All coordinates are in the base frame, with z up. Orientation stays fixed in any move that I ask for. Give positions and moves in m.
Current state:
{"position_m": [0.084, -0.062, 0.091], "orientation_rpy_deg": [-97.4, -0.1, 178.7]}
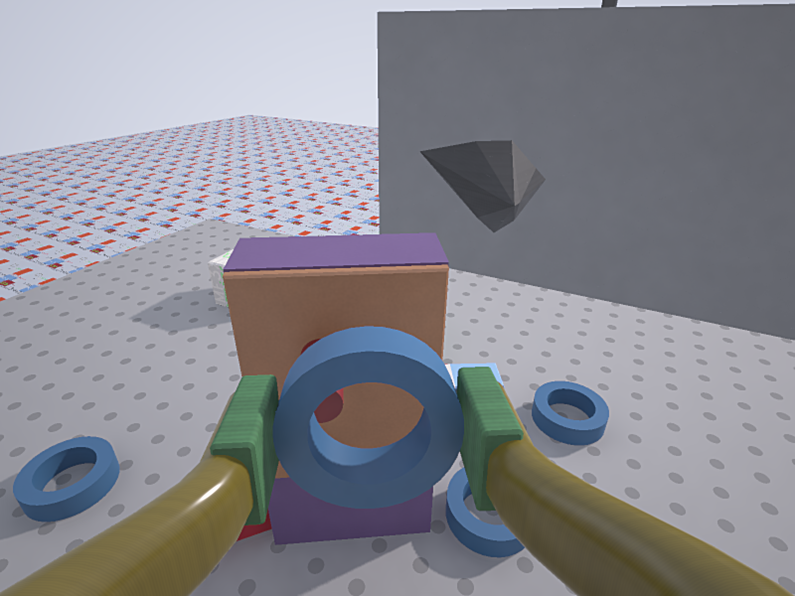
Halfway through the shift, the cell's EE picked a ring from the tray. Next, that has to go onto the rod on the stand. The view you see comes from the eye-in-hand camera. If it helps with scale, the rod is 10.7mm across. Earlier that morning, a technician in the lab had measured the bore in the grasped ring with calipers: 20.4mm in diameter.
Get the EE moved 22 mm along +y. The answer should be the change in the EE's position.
[0.000, 0.022, 0.000]
